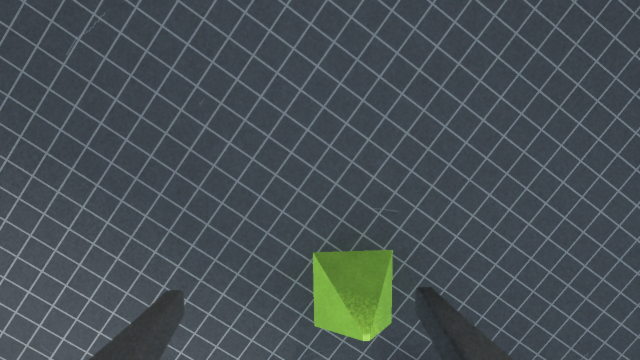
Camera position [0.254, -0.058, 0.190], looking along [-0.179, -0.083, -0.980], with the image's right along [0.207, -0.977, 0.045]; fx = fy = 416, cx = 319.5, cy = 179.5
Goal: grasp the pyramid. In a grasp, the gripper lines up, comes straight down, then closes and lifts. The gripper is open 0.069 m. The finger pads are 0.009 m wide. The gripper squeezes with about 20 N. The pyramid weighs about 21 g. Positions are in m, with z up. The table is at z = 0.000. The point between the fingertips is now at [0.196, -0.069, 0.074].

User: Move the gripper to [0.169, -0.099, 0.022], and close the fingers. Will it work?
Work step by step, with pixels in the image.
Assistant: Open fingertips: [276, 312] and [432, 309]
Their height above the table: 0.022 m
Way in: clear.
The fingers overlap it by 0.021 m from their tips.
Width at the pads: 0.020 m
Once gripped, the pads press on it about 25° from head-on.
Weight: about 21 g
Center of mass: [356, 299], 0.000 m horizontally from the middle of where it's gripped
The pads can hold that.
Answer: Yes.

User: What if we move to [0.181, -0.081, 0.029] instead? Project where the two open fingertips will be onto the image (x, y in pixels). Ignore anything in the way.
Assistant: [237, 286] and [402, 284]

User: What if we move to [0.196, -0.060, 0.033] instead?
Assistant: [189, 247] and [365, 245]

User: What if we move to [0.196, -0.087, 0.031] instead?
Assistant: [257, 257] and [427, 255]
